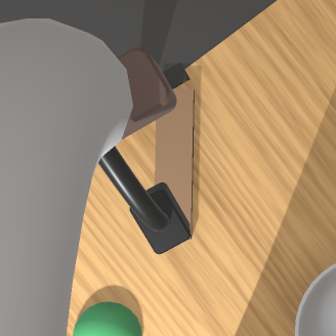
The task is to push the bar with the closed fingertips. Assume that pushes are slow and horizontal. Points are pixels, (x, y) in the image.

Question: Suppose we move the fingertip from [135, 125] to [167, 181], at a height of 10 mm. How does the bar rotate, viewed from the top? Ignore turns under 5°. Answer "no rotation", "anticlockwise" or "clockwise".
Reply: anticlockwise

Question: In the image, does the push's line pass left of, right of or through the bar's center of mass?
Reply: Left of it

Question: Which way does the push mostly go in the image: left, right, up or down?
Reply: down
